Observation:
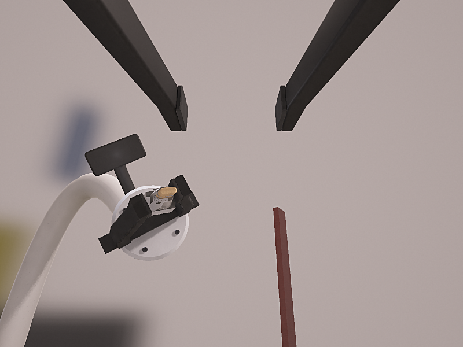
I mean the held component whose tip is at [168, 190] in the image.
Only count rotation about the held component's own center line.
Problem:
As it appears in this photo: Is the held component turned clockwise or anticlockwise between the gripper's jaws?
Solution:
Clockwise
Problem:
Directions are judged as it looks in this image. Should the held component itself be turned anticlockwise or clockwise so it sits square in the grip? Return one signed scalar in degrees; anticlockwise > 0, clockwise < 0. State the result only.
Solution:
17.4
